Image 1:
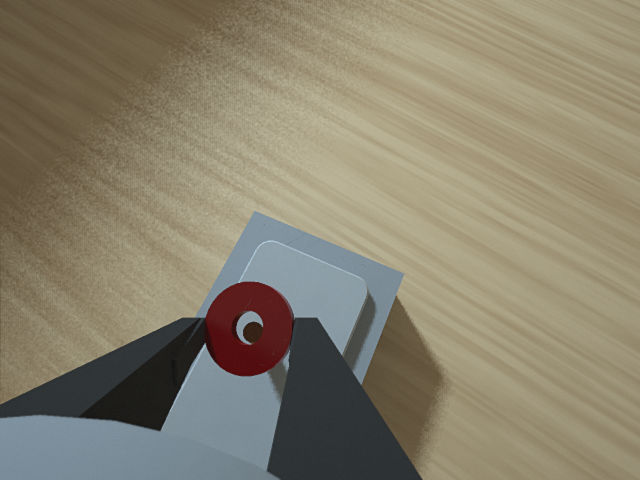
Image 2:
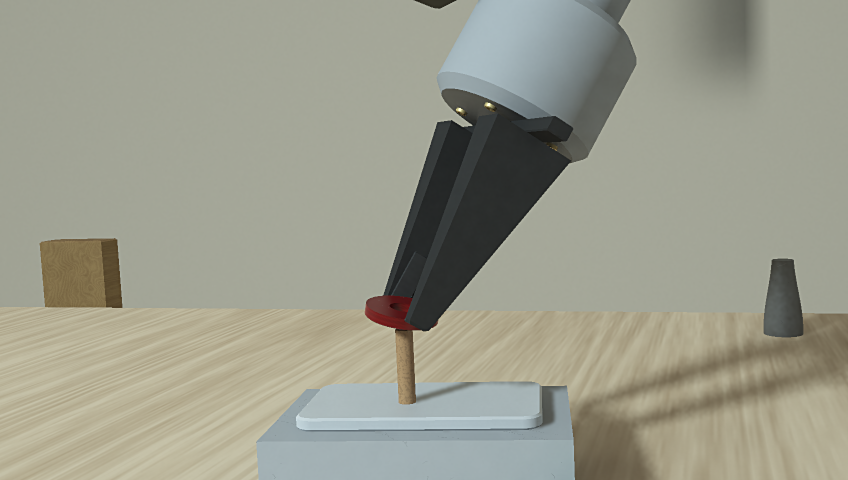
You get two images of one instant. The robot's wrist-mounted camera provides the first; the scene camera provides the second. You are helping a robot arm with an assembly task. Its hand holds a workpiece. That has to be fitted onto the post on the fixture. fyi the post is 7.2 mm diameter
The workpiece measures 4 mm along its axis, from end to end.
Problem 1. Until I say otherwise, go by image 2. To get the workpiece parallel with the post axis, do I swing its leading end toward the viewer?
yes

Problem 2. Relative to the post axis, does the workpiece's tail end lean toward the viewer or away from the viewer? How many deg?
toward, 8°

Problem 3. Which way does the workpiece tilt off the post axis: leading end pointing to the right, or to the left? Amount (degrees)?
left, 11°
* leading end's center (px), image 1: (251, 327)
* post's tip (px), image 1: (253, 332)
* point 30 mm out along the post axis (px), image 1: (235, 316)
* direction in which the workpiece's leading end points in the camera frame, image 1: [0.18, 0.21, 0.96]
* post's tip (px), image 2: (403, 329)
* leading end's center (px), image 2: (401, 317)
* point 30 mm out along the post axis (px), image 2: (400, 256)
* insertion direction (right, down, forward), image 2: [0.05, 0.99, 0.09]
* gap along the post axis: 4.8 mm
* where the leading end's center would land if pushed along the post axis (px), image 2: (401, 329)
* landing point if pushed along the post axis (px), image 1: (254, 329)

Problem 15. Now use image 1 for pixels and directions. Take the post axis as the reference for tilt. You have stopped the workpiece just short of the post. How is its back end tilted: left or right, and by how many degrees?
Left, 11°

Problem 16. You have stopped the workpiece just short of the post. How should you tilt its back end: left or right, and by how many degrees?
Right, 11°

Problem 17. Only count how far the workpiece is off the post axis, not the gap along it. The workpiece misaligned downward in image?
No
